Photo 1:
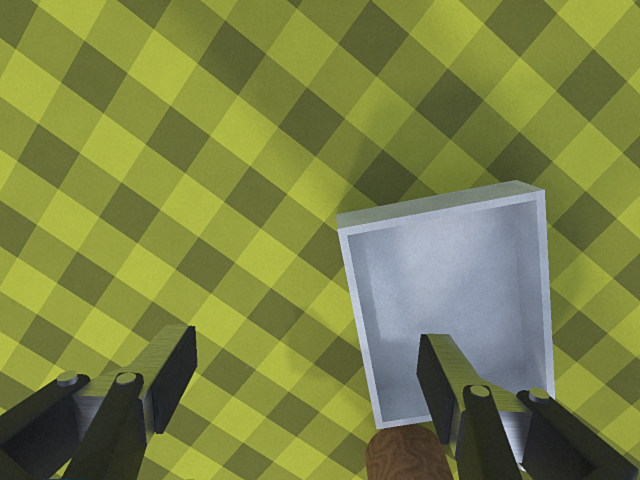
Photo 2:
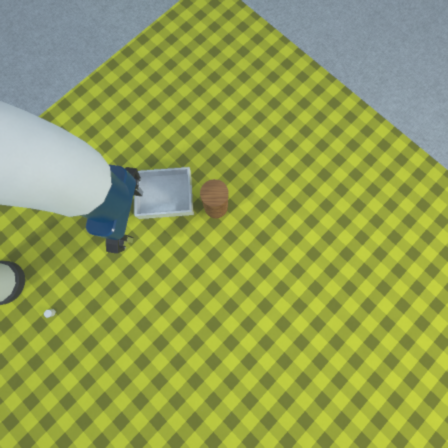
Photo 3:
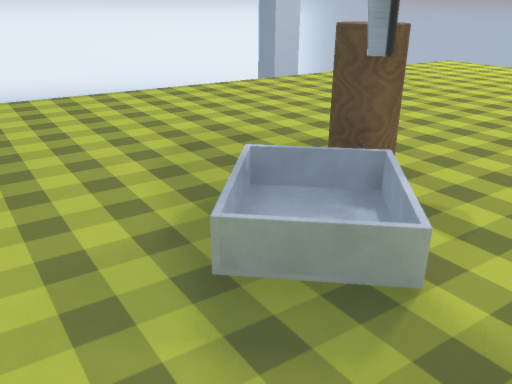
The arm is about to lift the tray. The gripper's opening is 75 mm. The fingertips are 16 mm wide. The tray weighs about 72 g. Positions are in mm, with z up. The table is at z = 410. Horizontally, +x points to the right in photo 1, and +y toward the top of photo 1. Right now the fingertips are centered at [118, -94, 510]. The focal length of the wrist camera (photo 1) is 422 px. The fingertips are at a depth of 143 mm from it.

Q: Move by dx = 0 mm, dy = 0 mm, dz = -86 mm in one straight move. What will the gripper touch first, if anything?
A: Nothing

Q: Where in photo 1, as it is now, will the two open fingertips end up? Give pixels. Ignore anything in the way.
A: [243, 261] and [384, 266]

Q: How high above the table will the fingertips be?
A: 14 mm
